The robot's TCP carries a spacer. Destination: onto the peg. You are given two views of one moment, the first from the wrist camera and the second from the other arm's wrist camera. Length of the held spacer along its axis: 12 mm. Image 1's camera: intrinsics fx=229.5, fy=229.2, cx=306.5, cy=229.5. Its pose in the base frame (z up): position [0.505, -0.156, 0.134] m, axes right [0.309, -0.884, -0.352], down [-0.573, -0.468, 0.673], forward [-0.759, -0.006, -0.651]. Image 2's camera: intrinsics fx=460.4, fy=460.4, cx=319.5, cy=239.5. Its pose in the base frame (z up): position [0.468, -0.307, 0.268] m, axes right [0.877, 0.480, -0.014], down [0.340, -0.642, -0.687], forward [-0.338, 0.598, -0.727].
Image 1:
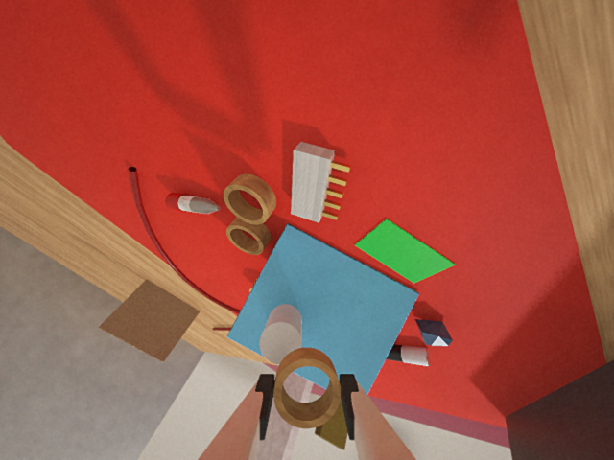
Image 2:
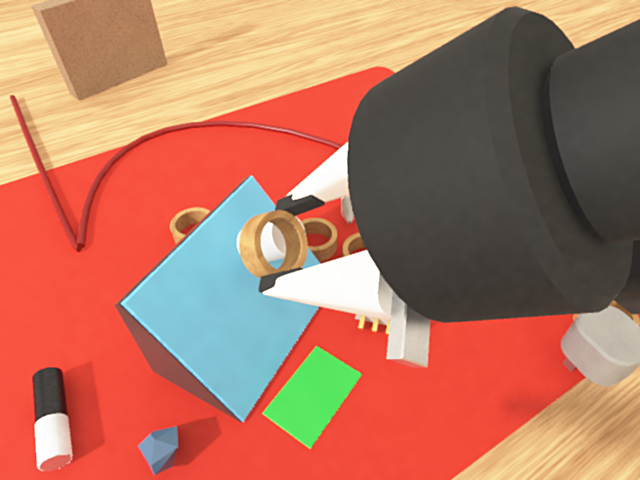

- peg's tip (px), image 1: (280, 343)
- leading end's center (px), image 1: (306, 378)
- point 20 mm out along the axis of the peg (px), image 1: (276, 364)
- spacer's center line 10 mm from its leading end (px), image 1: (307, 390)
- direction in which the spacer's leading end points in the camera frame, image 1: [-0.06, 0.06, 1.00]
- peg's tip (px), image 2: (289, 234)
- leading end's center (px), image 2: (266, 246)
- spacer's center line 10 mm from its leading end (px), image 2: (279, 244)
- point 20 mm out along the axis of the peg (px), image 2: (315, 226)
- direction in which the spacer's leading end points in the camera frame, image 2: [-0.69, 0.12, 0.71]
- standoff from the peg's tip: 5 mm
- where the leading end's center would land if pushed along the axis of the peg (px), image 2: (259, 248)
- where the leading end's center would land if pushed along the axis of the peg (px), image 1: (306, 371)

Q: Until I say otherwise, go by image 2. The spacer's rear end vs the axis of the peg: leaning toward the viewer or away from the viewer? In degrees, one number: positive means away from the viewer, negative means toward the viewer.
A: 0.7

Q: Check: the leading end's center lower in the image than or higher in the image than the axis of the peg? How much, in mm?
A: 3 mm lower

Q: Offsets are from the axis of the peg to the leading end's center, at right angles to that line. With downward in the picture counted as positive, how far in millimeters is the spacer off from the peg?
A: +3 mm

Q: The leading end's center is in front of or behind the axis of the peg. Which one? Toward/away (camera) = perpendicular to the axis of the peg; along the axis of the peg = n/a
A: in front
